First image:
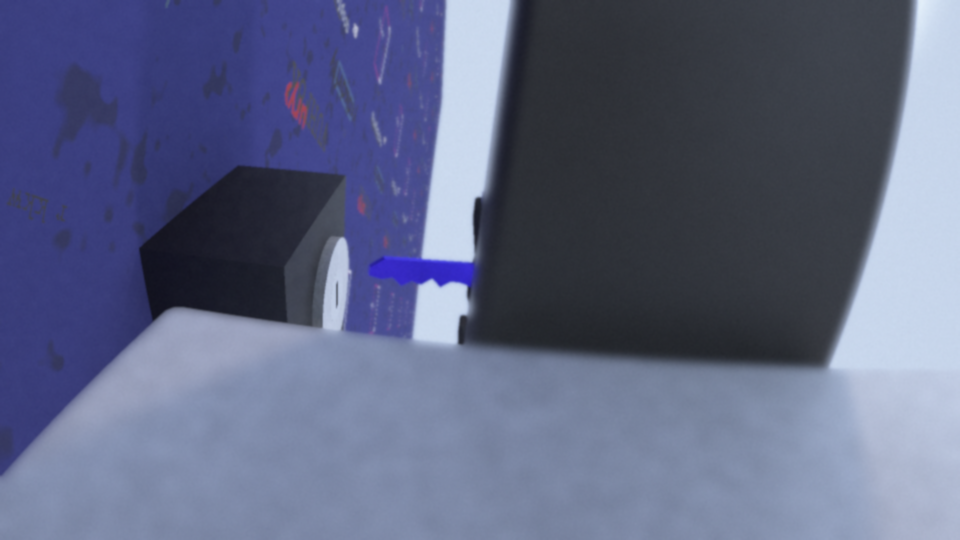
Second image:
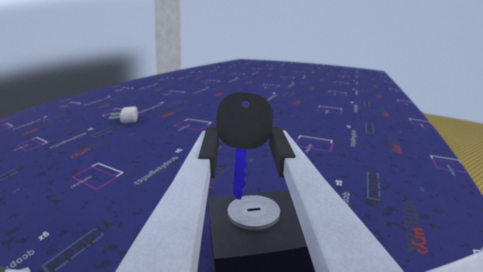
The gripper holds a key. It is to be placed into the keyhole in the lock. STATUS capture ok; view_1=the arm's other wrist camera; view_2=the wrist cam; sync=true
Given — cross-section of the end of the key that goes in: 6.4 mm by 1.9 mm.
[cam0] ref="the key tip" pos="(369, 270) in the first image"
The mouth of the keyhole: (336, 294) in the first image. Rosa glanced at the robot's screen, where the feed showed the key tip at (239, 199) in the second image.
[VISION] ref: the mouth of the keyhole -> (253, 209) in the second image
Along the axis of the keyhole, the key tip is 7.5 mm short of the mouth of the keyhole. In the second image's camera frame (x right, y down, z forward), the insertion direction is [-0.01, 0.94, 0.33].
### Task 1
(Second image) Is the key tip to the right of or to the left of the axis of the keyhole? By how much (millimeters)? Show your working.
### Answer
Tip at (239, 199), keyhole at (253, 209)
Gap along the axis ≈ 7.5 mm
Pushed straight in, it lands at (239, 211)
Its miss has a component of 14.8 px left
Scale that way ≈ 1.97 px/mm
Offset = 14.8 / 1.97 = 7.5 mm
Answer: 7.5 mm left
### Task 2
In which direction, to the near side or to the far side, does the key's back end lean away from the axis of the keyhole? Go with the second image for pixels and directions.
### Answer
far side
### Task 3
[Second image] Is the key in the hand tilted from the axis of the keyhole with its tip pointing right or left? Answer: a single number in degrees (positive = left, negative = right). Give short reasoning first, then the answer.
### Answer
Tip at (239, 199)
50 mm back along its center line: (246, 97)
If it were straight, that would be at (238, 98)
The difference has a component of 6.5 px right
At about 2.2 px/mm, that's 6.5 / 2.2 = 3.0 mm
Its back end leans asin(3.0 / 50) = 3° that way, so its tip points left
Answer: 3
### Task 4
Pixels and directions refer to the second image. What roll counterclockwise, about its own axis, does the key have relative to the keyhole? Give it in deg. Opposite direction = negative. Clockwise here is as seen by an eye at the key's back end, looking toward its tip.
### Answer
-8
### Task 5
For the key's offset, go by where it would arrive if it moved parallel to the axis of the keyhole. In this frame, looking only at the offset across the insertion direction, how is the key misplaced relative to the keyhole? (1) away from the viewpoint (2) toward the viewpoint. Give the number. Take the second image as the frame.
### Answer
2
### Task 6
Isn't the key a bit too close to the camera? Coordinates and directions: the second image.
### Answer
Yes
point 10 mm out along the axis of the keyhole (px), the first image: (378, 300)
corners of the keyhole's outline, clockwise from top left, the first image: (337, 279), (337, 304), (335, 309), (335, 284)
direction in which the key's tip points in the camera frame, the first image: [-0.90, -0.06, -0.43]
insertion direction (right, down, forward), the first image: [-0.99, -0.11, -0.08]
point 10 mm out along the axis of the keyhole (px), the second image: (254, 193)
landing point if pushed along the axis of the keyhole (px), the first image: (336, 266)
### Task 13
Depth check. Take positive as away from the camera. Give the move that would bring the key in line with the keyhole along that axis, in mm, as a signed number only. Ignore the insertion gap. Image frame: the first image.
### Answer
+4.1
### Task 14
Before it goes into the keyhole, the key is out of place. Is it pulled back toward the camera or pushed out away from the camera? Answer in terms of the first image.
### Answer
Pulled back
